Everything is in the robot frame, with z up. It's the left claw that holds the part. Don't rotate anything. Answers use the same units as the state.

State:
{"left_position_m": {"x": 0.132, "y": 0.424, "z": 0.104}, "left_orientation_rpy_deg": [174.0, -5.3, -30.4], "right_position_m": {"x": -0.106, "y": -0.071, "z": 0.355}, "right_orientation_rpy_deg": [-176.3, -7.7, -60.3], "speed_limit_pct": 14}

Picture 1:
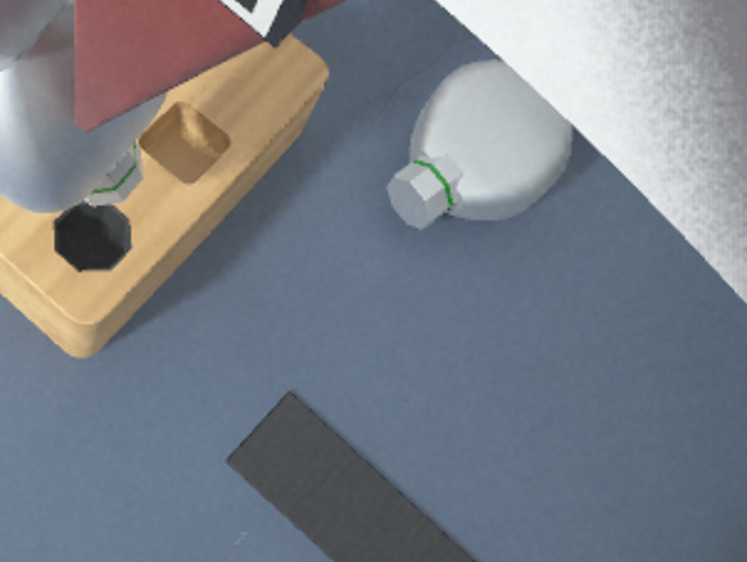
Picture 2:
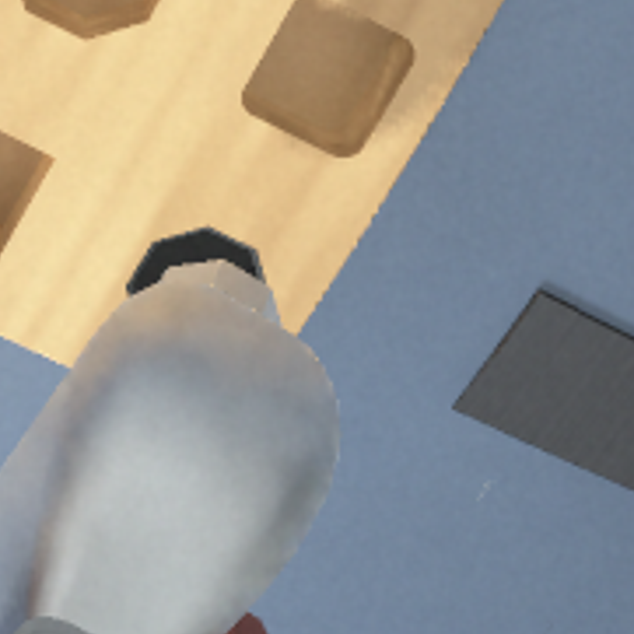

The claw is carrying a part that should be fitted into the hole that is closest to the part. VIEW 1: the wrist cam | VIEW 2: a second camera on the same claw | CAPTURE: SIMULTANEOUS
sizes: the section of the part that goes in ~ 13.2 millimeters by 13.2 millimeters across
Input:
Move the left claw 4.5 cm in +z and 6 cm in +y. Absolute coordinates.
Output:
{"x": 0.132, "y": 0.484, "z": 0.149}
